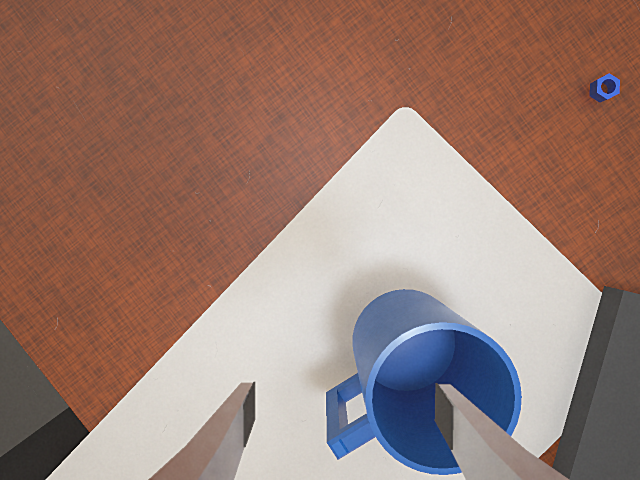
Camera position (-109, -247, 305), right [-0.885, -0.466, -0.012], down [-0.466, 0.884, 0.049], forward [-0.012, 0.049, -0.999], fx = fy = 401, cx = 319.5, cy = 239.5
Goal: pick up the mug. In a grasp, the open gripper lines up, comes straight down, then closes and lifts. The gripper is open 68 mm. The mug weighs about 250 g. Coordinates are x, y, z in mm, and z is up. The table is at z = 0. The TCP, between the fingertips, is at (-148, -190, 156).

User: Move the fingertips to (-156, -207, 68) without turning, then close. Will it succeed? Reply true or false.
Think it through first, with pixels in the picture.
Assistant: Open fingertips: (306, 316) and (421, 317)
Their height above the table: 68 mm
Way in: a finger hits the mug at (435, 323).
Answer: false

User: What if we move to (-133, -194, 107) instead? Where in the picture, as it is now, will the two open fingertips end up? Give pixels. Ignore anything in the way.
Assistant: (251, 336) and (387, 337)
